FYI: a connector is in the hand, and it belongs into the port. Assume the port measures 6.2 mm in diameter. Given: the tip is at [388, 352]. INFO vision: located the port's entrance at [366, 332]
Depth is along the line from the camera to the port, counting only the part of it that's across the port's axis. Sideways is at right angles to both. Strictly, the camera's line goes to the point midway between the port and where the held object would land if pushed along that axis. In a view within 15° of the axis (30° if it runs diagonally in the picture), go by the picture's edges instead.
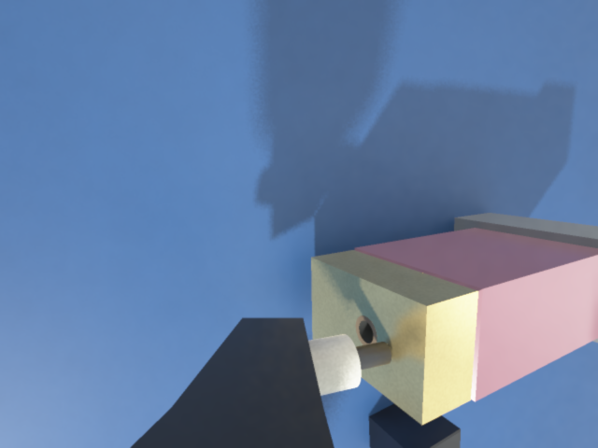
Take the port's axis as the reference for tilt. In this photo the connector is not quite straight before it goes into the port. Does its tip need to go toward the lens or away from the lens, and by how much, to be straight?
Away from the lens, 8°

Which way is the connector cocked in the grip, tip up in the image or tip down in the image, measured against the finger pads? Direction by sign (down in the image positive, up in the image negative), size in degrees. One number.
0

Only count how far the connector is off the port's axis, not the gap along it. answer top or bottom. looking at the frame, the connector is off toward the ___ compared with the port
bottom

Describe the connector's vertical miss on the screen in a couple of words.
Too far down

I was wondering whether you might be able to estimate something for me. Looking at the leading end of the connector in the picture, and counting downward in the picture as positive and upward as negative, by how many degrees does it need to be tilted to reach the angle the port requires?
-6°

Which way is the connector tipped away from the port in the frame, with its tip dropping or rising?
dropping

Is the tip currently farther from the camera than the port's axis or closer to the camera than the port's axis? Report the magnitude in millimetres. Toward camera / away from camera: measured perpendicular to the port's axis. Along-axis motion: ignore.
6.9 mm closer

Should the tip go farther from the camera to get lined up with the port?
Yes
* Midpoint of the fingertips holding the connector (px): [273, 361]
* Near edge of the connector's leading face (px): [391, 350]
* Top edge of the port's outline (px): [361, 320]
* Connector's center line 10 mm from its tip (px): [352, 359]
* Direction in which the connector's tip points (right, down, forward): [0.95, -0.07, 0.32]
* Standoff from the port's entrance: 0.5 mm
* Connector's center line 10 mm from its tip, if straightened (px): [356, 363]
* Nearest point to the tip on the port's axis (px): [364, 332]
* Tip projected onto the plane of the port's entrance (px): [389, 351]
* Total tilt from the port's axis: 10 degrees
